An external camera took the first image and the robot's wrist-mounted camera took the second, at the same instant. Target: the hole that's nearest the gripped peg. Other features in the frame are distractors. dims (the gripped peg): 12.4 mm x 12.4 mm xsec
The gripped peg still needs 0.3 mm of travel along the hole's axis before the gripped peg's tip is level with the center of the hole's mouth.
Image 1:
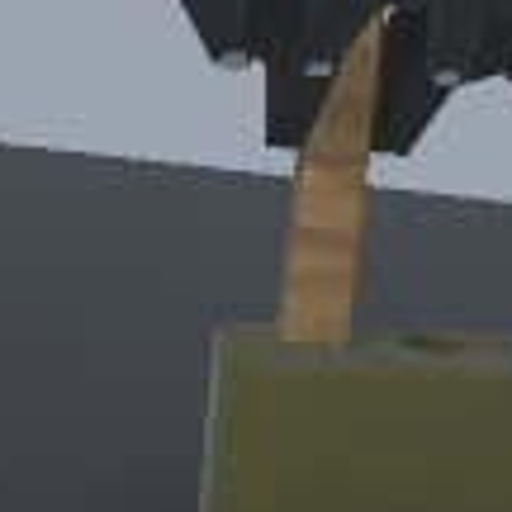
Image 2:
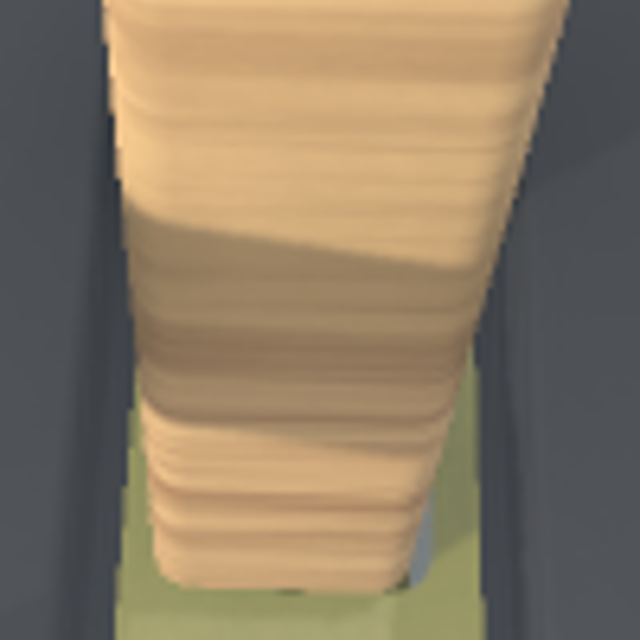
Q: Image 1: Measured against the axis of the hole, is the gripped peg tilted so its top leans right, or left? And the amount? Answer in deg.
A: Right, 1.0°
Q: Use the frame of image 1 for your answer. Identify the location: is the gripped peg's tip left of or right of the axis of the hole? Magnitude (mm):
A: Left, 0.9 mm
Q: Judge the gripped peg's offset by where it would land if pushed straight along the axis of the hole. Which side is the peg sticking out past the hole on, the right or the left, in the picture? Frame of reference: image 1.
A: left
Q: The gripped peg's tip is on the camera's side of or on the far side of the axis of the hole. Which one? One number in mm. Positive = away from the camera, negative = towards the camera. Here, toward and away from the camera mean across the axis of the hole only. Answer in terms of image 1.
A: -0.3
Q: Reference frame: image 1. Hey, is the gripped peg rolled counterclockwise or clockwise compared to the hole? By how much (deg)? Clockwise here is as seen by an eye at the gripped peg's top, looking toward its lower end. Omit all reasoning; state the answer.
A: 0.0°
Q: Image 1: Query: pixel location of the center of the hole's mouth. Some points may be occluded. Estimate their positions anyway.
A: [317, 337]
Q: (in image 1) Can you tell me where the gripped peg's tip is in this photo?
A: [313, 336]
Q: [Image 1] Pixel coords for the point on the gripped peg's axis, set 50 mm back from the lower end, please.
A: [341, 75]
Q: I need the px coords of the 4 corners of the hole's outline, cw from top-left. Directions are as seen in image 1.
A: [279, 328], [345, 331], [356, 347], [289, 344]
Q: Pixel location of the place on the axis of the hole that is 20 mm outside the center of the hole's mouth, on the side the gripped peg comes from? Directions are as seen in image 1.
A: [327, 234]
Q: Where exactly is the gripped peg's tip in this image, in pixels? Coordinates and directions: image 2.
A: [284, 464]
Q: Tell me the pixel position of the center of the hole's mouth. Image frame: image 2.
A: [304, 463]
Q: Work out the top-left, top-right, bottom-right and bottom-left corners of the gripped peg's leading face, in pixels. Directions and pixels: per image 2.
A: [162, 337], [414, 345], [409, 593], [152, 585]
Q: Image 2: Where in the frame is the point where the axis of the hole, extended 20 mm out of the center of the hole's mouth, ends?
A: [307, 360]
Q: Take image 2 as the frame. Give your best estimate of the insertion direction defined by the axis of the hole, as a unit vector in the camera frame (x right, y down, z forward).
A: [0.01, 0.26, 0.96]
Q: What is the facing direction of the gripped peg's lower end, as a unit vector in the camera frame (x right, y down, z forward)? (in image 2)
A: [-0.01, 0.26, 0.96]
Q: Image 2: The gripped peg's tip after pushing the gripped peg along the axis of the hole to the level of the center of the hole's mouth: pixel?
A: [284, 465]
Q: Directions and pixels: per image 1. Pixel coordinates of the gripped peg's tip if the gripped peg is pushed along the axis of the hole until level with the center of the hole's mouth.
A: [312, 337]
